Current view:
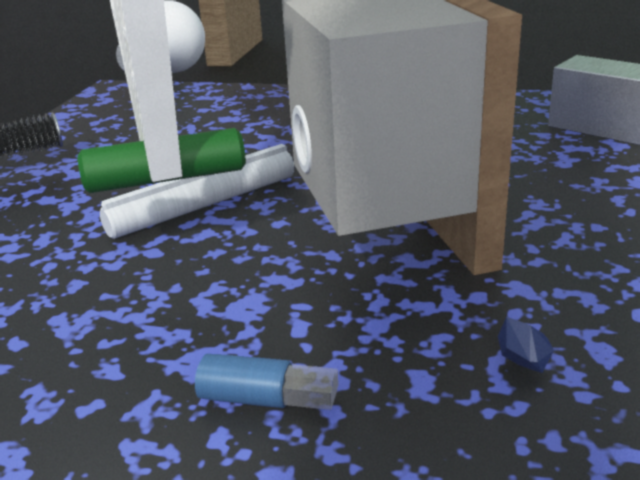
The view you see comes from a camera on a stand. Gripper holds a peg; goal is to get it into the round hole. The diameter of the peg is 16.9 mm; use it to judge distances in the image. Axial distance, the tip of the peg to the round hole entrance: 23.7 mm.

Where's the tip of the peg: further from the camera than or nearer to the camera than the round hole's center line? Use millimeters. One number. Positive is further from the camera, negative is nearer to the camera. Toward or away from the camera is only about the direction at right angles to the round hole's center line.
0.0
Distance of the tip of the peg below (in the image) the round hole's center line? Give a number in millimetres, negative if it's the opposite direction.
+0.1
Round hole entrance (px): (300, 139)
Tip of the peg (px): (242, 148)
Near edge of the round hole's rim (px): (304, 139)
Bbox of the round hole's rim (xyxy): [295, 118, 305, 160]
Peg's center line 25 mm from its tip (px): (179, 157)
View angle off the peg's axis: 83°
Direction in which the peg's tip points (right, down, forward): [0.96, -0.17, 0.20]
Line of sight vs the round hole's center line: 79°
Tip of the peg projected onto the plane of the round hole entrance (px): (300, 140)
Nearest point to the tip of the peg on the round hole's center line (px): (242, 148)
